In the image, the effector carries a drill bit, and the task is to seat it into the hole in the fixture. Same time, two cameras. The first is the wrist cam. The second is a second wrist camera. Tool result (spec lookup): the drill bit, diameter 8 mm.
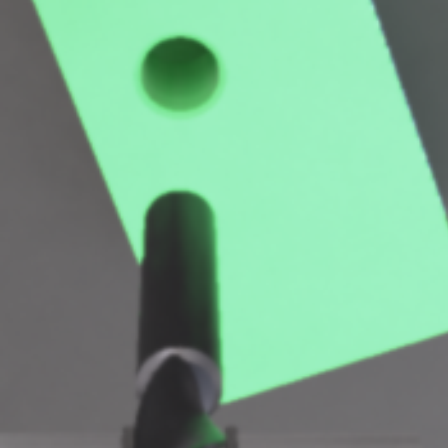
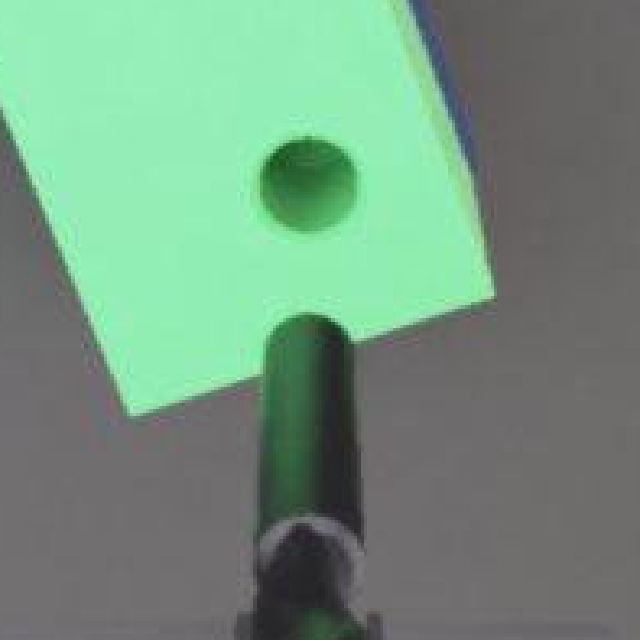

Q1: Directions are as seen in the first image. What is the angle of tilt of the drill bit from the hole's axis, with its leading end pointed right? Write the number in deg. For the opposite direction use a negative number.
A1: 0

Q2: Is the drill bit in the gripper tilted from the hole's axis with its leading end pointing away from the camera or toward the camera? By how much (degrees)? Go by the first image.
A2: 0°
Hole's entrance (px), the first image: (180, 76)
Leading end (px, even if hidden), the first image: (179, 220)
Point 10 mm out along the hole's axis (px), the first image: (180, 101)
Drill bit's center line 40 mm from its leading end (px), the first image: (179, 398)
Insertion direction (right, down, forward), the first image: [0.00, -0.29, 0.96]
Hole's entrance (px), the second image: (308, 188)
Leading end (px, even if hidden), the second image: (309, 351)
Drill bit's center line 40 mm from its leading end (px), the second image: (308, 579)
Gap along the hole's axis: 4.51 cm
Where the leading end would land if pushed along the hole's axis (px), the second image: (309, 176)
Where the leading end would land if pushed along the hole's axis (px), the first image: (179, 85)
